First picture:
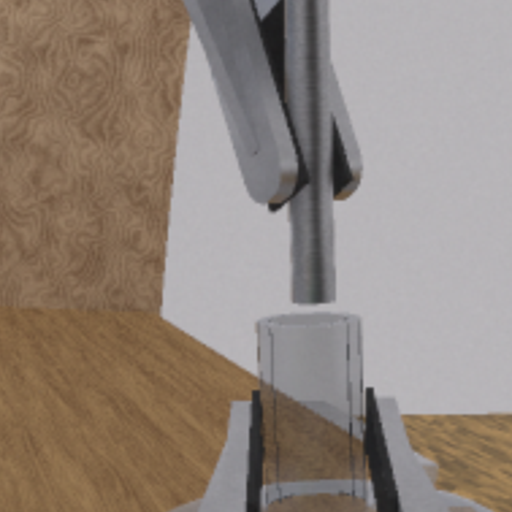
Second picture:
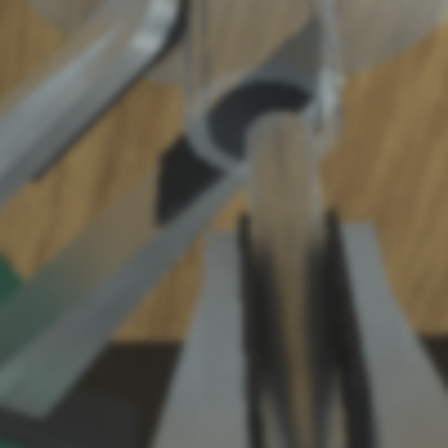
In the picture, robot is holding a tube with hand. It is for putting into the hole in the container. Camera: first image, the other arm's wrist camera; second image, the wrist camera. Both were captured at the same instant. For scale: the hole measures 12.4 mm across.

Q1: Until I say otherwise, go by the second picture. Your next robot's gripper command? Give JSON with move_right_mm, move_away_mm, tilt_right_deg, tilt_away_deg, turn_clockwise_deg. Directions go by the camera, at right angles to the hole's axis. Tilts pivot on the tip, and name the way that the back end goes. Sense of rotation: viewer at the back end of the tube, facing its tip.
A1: {"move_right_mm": -1.6, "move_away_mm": 0.6, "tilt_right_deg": 0, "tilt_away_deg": 0, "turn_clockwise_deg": 0}
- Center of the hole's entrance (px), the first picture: [308, 319]
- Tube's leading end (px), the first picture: [314, 301]
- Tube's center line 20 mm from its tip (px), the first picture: [310, 175]
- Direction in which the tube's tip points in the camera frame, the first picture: [0.02, 0.99, 0.14]
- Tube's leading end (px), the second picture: [280, 136]
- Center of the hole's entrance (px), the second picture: [264, 122]
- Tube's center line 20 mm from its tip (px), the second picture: [292, 288]
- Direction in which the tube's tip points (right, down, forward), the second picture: [-0.14, -0.70, 0.70]
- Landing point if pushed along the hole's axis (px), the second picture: [279, 117]
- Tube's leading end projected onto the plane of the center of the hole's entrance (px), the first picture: [314, 317]
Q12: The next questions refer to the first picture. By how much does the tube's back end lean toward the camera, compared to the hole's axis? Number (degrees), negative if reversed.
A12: 0
